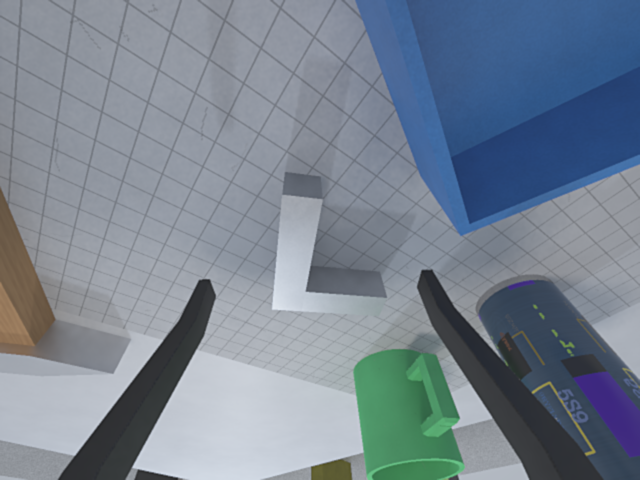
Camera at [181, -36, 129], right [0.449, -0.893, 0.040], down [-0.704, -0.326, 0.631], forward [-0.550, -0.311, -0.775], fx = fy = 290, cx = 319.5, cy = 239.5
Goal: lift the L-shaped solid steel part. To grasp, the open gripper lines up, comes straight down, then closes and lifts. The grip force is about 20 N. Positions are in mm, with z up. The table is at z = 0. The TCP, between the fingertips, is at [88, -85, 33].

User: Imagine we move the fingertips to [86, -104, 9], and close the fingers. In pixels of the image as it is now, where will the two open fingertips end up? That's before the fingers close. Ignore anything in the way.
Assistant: [255, 266] and [428, 259]

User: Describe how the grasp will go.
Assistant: It's held firmly, and lifts cleanly.

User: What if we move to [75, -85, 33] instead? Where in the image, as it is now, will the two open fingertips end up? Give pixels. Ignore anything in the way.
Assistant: [207, 303] and [402, 294]

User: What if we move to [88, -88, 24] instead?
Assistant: [223, 275] and [417, 267]

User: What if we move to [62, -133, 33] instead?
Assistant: [284, 337] and [454, 329]
